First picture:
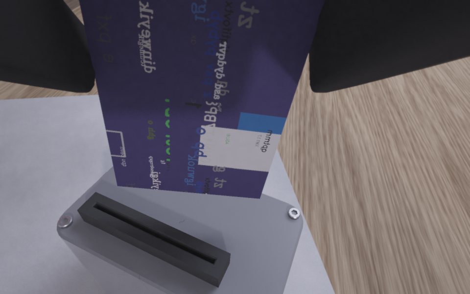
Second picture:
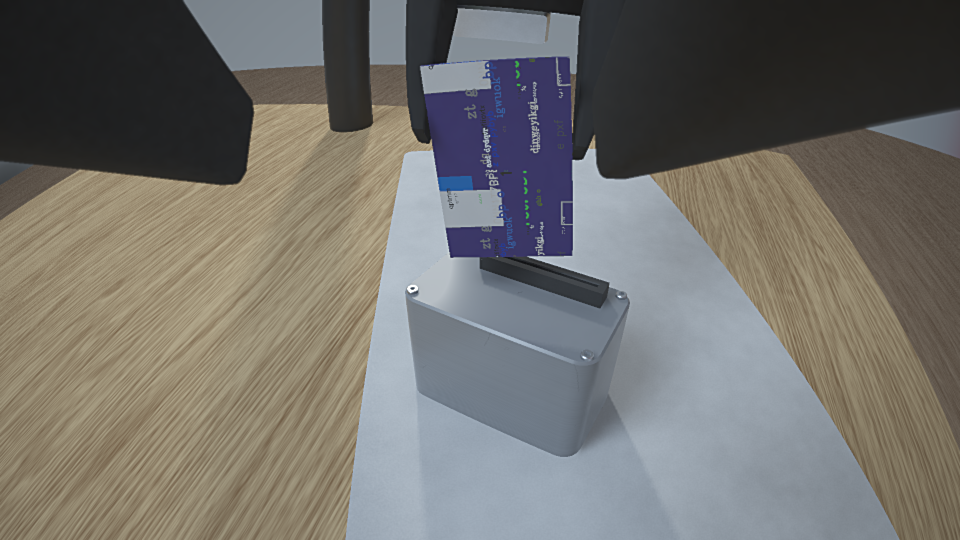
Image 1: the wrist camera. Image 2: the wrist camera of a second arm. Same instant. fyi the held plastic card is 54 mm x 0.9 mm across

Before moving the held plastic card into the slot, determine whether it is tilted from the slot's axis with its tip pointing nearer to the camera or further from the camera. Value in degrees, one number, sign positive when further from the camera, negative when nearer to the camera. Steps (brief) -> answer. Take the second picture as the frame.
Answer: If it were straight, the held plastic card would be seen about 57° from end-on
It's seen about 55° from end-on
Its tail end leans 57 - 55 = 2° nearer to the camera, so its tip points further from the camera
Final answer: 2
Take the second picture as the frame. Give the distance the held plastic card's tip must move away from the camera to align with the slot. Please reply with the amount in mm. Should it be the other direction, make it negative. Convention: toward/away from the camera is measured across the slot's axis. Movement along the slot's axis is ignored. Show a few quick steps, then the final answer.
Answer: The second picture: tip at (510, 256), slot at (542, 268)
The first picture: tip at (190, 192), slot at (150, 230)
Let g be the gap along the axis, d the offset away from the second picture's camera, and s the offset to the right in the second picture
s ≈ -14.8 mm
In the second picture it looks 3.8 mm out along the axis: 0.83 g + 0.55 d + 0.02 s = 3.8
In the first picture it looks 8.1 mm out along the axis: 0.52 g - 0.76 d + 0.39 s = 8.1
Solving: g = 11.7 mm, d = -10.2 mm
Final answer: 10.2
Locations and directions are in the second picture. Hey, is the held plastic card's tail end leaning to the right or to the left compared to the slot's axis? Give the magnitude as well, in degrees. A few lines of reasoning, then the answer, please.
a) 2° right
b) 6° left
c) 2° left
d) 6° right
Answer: Tip at (510, 256)
50 mm back along its center line: (502, 150)
If it were straight, that would be at (514, 148)
The difference has a component of 12.3 px to the left
At about 2.58 px/mm, that's 12.3 / 2.58 = 4.8 mm
Its tail end leans asin(4.8 / 50) = 6° that way, so its tip points to the right
Final answer: b
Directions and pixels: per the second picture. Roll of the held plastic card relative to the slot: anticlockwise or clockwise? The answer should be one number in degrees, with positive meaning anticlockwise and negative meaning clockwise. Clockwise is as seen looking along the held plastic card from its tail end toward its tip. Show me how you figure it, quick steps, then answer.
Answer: Across its tip, its midline runs from (453, 257) to (569, 255)
Matched to the slot, that would run from (461, 244) to (564, 270)
So it's rolled about 24° anticlockwise
Final answer: 24
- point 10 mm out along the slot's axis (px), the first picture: (146, 217)
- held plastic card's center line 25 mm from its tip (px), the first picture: (193, 143)
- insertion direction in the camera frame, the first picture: [-0.06, 0.71, 0.70]
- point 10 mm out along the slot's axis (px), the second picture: (544, 249)
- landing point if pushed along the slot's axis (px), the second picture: (509, 278)
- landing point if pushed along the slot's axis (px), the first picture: (192, 208)
